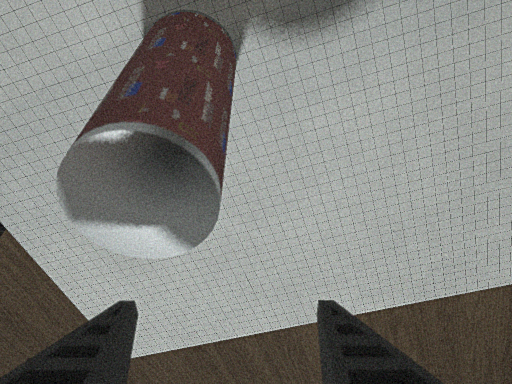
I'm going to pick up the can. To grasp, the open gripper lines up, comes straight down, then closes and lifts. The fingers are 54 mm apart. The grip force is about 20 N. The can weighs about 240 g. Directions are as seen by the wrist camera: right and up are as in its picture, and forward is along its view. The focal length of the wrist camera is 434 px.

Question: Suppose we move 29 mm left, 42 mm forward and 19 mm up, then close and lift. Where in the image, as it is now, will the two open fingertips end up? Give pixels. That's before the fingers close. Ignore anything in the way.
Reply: (91, 231) and (227, 230)

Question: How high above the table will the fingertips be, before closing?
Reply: 118 mm

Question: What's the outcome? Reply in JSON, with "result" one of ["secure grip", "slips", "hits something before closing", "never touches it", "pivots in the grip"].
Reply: {"result": "slips"}

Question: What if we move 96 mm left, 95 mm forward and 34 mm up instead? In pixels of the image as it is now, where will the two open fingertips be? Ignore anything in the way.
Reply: (1, 193) and (105, 193)

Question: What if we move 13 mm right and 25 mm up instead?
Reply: (180, 225) and (360, 224)
